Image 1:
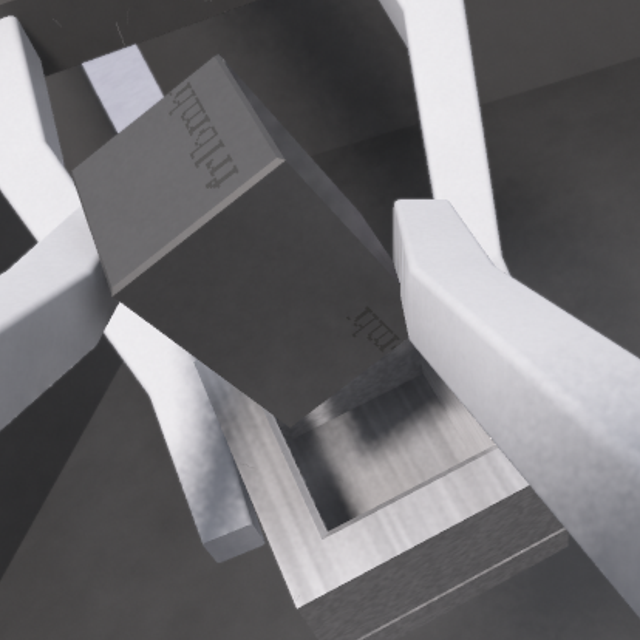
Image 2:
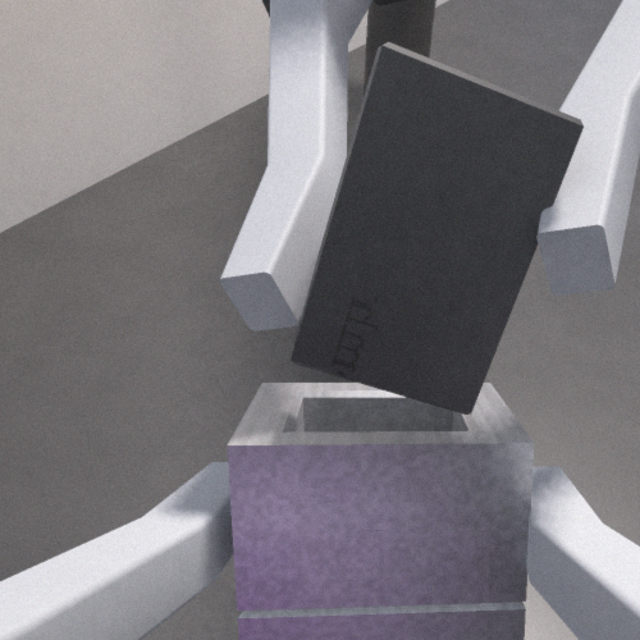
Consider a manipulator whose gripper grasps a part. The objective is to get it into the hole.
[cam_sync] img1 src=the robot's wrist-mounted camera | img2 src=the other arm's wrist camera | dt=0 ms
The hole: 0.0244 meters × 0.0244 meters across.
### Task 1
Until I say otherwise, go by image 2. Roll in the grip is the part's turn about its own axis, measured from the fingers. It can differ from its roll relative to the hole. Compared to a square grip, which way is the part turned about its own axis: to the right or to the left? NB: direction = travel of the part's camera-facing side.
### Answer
right
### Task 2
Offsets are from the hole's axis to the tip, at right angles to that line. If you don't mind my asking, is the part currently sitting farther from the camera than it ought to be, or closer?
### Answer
closer
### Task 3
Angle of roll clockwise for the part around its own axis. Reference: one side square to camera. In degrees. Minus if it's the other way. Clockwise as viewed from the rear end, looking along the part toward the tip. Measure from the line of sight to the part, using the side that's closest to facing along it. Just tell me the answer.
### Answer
-7.1
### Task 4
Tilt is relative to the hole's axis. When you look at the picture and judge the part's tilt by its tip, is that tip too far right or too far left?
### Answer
The tip is too far left.
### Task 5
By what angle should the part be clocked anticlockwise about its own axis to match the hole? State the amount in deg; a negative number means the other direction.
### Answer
-1.3
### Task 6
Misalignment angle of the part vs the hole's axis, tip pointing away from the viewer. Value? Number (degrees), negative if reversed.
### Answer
8.6
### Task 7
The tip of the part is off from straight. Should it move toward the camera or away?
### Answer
toward
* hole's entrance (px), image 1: [370, 408]
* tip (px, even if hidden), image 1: [329, 316]
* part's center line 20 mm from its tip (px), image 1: [247, 240]
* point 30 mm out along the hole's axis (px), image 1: [333, 291]
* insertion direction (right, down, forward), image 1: [0.16, 0.60, 0.78]
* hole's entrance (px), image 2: [380, 408]
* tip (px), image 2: [380, 360]
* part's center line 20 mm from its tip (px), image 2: [429, 215]
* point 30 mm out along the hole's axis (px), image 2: [379, 197]
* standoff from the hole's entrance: 9 mm
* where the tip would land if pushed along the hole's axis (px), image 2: [380, 426]
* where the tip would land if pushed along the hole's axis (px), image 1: [339, 349]
